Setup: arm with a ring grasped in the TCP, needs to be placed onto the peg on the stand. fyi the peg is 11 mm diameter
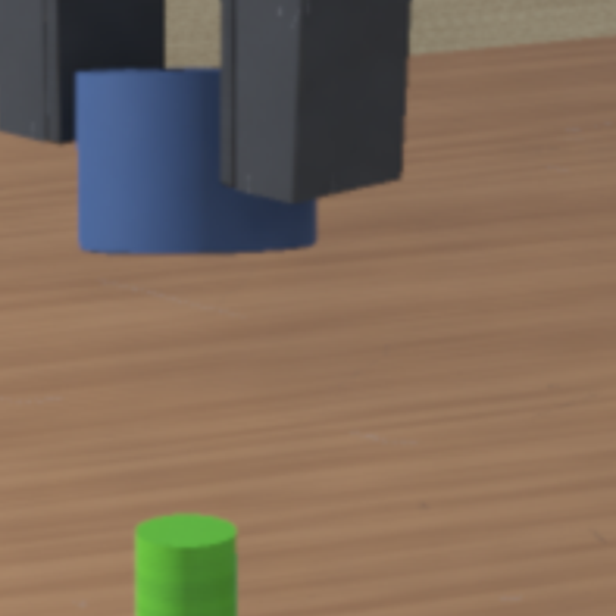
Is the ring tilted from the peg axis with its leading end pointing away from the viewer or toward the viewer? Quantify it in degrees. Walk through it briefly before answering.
Leading end at (197, 247)
10 mm back along its center line: (196, 152)
If it were straight, that would be at (196, 154)
The difference has a component of 4.0 px away from the viewer
At about 2.17 px/mm, that's 4.0 / 2.17 = 1.8 mm
Its tail end leans asin(1.8 / 10) = 10° that way, so its leading end points toward the viewer
Answer: toward, 10°
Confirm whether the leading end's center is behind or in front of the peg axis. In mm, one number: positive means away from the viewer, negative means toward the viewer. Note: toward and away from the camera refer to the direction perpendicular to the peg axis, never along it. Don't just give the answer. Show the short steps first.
Leading end at (197, 247), peg at (185, 530)
Gap along the axis ≈ 32.2 mm
Pushed straight on, it lands at (200, 534)
Its miss has a component of 4.4 px toward the viewer
Scale that way ≈ 2.98 px/mm
Offset = 4.4 / 2.98 = 1.5 mm
Answer: -1.5
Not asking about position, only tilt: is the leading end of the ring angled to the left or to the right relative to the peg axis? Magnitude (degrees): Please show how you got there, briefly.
Leading end at (197, 247)
10 mm back along its center line: (196, 152)
If it were straight, that would be at (196, 154)
The difference has a component of 0.3 px to the left
At about 9.57 px/mm, that's 0.3 / 9.57 = 0.0 mm
Its tail end leans asin(0.0 / 10) = 0° that way
Answer: 0°
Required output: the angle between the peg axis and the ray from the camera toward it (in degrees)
71°
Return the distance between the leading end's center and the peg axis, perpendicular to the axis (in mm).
2.1 mm
